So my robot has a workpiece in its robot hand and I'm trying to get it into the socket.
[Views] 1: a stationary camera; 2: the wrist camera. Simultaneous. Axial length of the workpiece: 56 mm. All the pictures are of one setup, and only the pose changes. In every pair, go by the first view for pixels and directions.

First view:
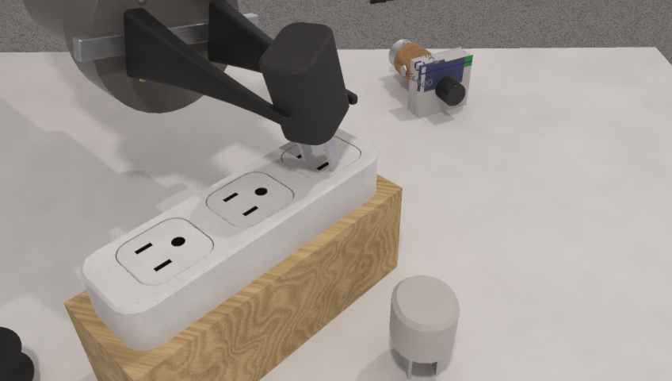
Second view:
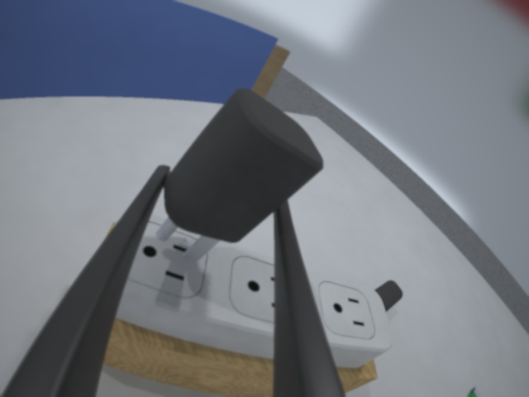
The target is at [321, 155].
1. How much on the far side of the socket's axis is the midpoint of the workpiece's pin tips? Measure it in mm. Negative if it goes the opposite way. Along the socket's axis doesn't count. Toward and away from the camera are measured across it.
-5

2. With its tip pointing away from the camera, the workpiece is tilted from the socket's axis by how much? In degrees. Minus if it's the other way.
10

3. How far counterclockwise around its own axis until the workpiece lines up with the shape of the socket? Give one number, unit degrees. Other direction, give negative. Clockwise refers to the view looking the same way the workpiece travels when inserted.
-20

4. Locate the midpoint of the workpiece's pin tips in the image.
[325, 151]

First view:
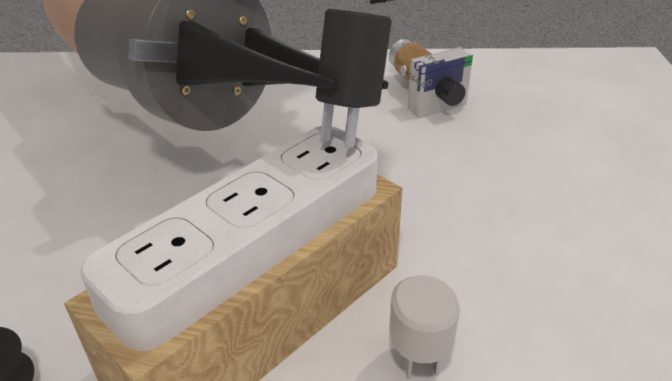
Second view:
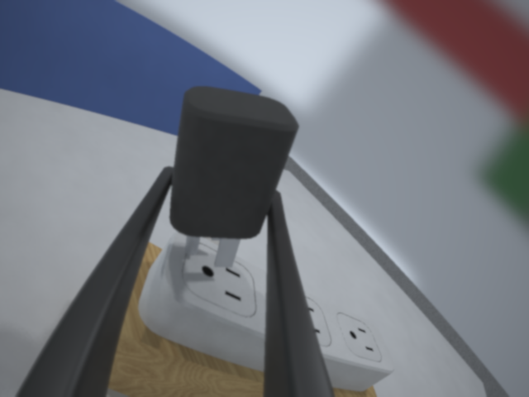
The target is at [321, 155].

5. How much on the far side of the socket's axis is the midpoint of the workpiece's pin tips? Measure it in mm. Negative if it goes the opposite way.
3

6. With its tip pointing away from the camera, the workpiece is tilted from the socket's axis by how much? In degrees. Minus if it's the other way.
-24

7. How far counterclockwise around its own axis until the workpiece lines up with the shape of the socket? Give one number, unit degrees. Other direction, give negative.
-12

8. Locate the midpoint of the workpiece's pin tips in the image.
[342, 143]

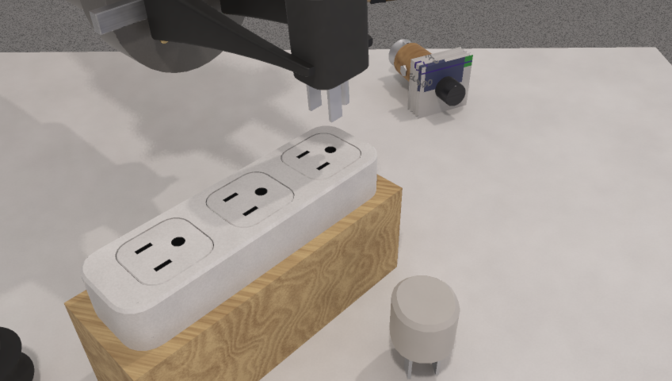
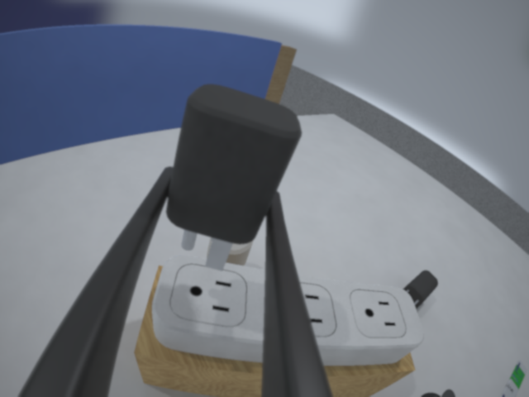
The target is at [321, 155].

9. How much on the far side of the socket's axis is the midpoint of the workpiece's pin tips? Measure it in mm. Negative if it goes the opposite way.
2

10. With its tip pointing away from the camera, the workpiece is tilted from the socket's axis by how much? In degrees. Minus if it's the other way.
2

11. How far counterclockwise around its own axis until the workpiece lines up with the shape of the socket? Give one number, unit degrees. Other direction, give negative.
2

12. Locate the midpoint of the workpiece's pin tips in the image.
[334, 108]

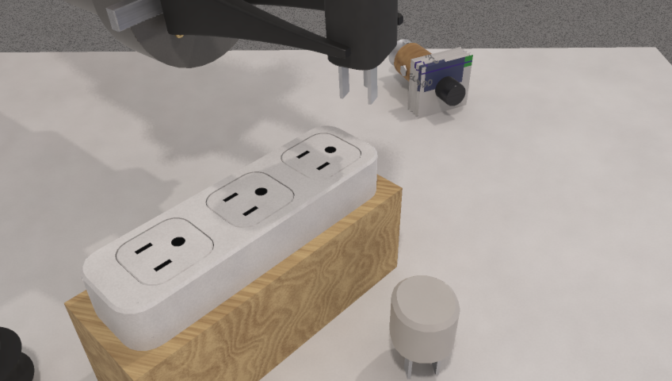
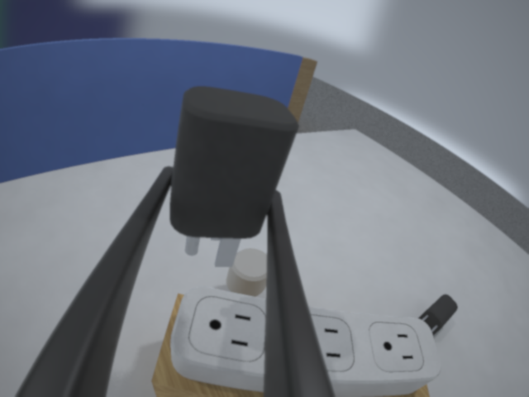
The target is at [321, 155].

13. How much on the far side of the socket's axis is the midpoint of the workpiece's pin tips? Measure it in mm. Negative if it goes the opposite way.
2

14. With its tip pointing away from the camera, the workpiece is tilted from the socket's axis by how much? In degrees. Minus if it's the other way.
1

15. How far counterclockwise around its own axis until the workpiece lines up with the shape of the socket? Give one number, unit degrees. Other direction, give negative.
-18

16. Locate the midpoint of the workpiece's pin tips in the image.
[363, 92]

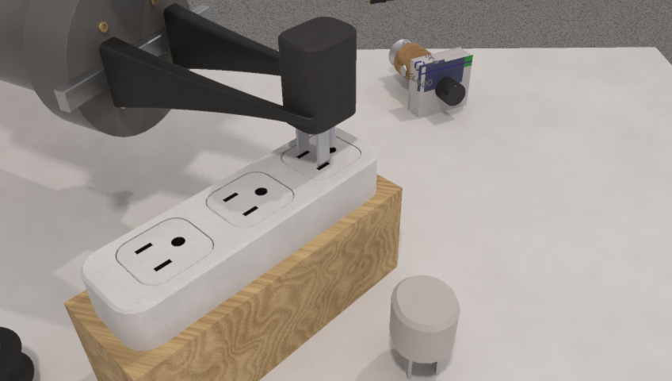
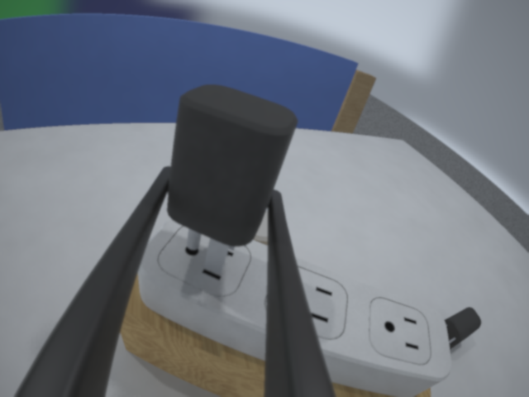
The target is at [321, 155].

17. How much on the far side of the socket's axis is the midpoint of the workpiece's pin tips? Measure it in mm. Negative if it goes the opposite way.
0

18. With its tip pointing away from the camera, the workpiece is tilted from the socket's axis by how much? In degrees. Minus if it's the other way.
0

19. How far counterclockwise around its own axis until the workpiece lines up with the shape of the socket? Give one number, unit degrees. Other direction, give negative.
0

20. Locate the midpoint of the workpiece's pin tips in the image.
[321, 150]

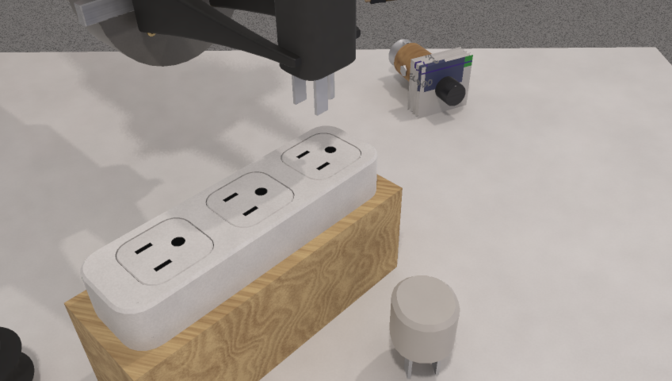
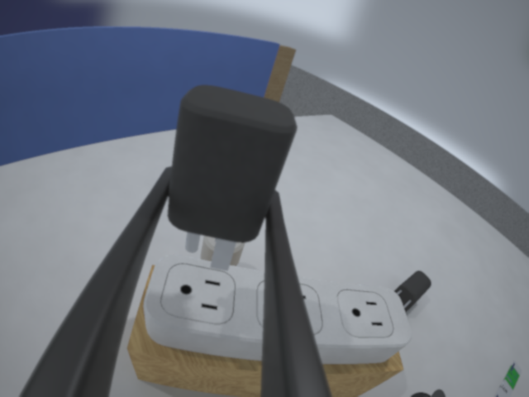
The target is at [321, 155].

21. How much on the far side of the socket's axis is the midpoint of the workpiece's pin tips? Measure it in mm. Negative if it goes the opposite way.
0

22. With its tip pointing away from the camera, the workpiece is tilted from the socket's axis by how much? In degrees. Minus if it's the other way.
0

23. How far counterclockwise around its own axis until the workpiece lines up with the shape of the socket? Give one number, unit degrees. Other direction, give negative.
0

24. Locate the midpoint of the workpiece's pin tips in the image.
[319, 102]
